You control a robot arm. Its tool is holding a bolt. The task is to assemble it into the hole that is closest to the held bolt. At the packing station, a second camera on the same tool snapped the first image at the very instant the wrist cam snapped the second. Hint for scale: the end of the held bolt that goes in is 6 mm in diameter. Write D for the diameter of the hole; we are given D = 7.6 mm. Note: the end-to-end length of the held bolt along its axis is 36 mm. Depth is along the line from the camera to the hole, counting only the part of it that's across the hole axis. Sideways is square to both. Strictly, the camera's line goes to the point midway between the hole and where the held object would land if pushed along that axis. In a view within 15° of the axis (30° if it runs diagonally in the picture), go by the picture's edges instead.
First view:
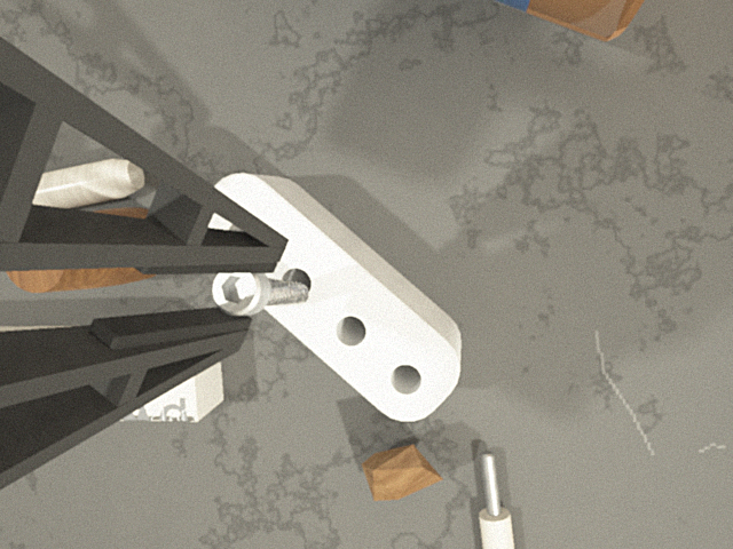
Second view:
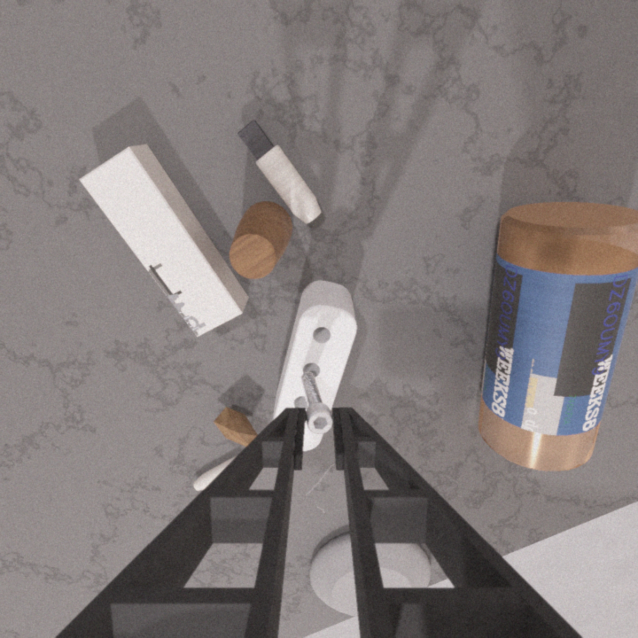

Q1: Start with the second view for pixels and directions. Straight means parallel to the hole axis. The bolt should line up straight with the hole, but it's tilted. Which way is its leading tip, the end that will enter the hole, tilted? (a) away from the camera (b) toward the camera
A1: a
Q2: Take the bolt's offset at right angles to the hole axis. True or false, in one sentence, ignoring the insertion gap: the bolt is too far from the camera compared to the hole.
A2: True, it is too far from the camera.
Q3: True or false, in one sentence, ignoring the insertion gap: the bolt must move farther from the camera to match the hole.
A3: False, it must not move farther from the camera.
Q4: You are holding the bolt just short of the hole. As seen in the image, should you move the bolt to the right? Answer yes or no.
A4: Yes
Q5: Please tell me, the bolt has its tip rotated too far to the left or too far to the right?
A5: Too far to the left.
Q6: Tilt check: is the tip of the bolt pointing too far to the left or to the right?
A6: left
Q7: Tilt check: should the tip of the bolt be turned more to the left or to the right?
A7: right
